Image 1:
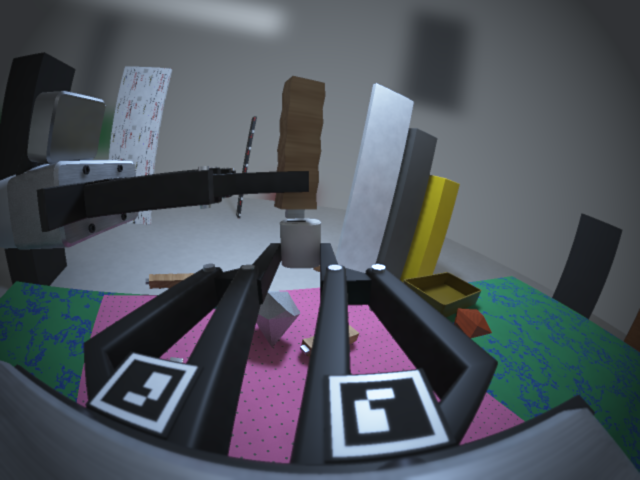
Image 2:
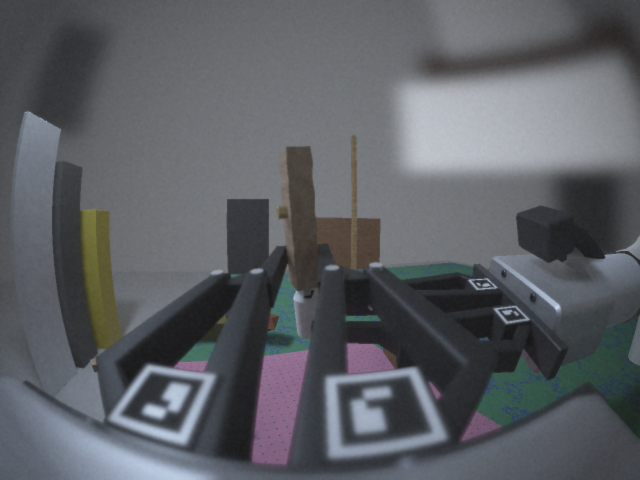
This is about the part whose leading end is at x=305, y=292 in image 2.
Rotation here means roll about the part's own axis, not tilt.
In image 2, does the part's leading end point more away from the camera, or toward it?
Away

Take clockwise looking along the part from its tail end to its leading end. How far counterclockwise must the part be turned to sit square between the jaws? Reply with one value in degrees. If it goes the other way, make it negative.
-19

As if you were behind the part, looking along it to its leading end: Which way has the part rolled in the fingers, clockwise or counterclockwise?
Counterclockwise
